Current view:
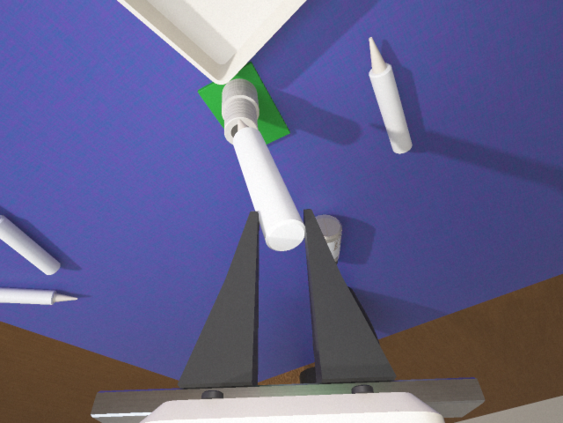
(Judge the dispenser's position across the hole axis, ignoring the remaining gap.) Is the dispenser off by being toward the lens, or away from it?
Toward the lens, 14.1 mm.
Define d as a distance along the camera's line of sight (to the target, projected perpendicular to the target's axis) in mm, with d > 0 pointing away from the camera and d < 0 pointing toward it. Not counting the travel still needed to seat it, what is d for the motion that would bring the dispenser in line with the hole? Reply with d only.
14.1
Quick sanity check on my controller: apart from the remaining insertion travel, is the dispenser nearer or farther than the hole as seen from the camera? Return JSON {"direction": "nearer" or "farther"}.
{"direction": "nearer"}
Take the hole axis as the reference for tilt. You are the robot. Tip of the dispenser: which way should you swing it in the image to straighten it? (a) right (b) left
a
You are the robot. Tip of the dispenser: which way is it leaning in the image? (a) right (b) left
b
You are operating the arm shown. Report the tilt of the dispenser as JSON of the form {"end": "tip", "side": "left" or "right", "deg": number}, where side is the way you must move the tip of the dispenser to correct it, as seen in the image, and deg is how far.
{"end": "tip", "side": "right", "deg": 9}
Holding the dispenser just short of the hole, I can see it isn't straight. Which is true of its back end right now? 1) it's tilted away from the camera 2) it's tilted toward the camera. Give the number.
2
